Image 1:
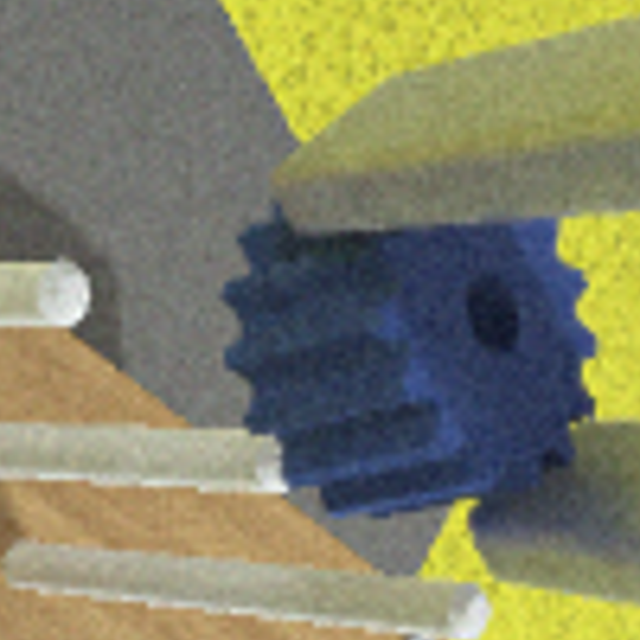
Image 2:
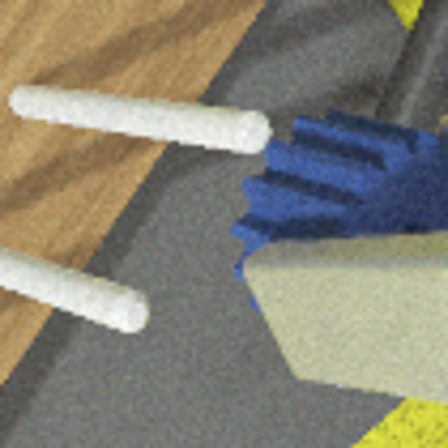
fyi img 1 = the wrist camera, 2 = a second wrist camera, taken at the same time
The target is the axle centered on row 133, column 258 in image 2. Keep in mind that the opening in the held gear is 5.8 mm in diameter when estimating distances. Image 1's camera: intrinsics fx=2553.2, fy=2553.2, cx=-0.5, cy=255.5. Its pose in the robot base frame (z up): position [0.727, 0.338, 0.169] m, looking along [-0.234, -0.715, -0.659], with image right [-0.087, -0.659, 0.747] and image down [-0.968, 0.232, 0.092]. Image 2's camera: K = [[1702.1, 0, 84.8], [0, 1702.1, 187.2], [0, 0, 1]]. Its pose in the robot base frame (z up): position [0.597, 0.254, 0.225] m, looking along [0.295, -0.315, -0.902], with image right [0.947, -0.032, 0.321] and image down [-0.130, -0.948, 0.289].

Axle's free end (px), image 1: (72, 292)
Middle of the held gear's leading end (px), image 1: (336, 355)
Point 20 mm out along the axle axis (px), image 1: (251, 286)
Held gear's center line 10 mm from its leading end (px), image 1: (445, 326)
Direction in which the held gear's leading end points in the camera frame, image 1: [-0.67, 0.22, 0.71]
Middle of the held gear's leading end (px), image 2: (313, 218)
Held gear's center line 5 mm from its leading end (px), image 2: (347, 229)
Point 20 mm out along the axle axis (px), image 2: (358, 147)
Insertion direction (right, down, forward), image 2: [-0.46, -0.11, 0.88]
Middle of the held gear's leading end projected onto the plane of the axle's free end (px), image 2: (215, 197)
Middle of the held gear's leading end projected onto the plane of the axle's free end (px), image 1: (154, 355)
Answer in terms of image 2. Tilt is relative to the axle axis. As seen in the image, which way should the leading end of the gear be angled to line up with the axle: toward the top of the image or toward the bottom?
bottom
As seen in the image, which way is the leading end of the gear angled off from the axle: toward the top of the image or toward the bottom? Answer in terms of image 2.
top
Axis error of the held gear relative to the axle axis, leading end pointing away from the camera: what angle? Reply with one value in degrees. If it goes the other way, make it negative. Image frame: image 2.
-12
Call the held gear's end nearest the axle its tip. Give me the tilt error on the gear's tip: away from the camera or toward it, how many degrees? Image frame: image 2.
Toward the camera, 12°
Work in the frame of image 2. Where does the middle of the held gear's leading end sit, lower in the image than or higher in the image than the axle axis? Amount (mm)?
Lower, 8.4 mm
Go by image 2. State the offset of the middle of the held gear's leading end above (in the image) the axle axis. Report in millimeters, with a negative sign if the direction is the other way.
-8.4
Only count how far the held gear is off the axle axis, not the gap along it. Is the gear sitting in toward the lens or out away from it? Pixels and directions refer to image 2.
in
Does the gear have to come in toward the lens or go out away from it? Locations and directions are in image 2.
out
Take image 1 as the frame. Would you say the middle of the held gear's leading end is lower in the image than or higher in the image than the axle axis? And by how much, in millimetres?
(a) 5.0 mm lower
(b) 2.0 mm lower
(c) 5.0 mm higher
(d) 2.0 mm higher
a
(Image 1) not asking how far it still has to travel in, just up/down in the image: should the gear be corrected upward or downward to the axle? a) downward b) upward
b
